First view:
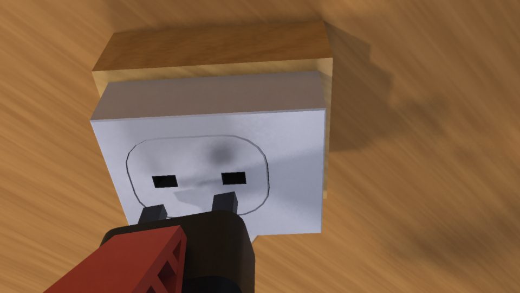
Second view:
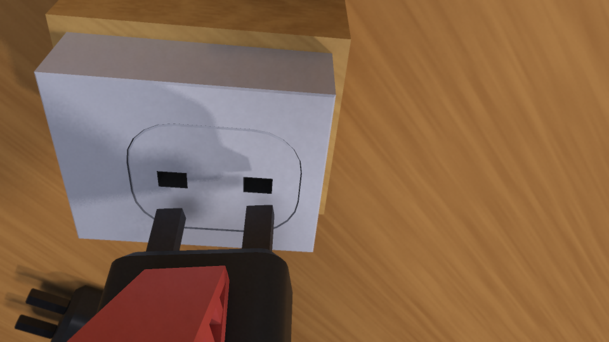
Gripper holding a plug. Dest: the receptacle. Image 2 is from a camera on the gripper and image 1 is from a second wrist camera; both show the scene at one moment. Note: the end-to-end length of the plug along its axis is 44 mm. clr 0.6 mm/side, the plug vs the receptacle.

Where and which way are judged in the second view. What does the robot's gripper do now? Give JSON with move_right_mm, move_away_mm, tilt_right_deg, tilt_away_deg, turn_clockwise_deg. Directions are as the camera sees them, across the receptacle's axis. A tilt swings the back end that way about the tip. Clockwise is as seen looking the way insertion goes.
{"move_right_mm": -1.5, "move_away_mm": 0.2, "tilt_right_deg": -1, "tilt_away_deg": -8, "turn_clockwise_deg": 9}

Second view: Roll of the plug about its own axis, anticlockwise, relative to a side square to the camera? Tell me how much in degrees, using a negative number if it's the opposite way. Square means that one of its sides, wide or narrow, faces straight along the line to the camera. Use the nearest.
17
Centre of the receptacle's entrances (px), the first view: (199, 180)
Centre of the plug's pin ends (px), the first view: (190, 203)
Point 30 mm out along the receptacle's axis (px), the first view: (187, 258)
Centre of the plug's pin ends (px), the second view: (216, 210)
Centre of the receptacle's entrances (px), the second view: (215, 182)
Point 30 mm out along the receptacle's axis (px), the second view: (197, 273)
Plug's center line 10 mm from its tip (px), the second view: (210, 244)
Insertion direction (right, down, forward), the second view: [0.00, -0.63, 0.77]
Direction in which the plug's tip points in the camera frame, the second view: [0.01, -0.74, 0.67]
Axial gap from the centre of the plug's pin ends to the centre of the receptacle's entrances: 10 mm
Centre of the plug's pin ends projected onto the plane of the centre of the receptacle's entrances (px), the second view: (221, 183)
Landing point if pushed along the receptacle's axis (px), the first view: (194, 180)

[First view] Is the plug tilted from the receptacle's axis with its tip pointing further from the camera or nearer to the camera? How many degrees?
8° further

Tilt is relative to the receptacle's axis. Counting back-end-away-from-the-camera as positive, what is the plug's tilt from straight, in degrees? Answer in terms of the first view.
-8 degrees
